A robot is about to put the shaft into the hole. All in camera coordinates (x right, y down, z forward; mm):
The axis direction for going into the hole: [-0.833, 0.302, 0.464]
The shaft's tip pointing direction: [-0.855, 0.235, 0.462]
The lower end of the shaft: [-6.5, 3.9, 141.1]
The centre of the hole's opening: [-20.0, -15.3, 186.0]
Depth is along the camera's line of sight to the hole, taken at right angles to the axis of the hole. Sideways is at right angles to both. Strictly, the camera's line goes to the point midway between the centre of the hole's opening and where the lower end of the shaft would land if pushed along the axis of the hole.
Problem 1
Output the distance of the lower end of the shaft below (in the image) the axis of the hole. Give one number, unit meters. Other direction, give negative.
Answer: 0.0200

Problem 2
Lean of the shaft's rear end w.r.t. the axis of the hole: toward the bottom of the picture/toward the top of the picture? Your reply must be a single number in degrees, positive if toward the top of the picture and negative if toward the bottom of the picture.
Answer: -4.1

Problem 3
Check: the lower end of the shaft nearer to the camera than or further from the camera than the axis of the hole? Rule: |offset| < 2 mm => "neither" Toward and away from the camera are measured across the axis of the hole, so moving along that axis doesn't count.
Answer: nearer
